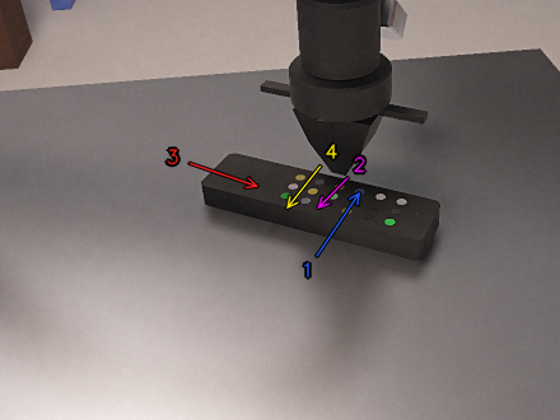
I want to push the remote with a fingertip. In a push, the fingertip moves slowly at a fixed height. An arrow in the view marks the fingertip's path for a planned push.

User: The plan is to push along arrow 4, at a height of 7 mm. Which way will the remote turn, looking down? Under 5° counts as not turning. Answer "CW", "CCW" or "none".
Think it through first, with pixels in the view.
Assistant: The push goes from (320, 166) to (287, 207).
In the view, it goes mostly down.
The center of mass is at (318, 202).
The push's line passes left of the center of mass.
Pushing down, left of the center of mass, turns it counterclockwise.
Answer: CCW
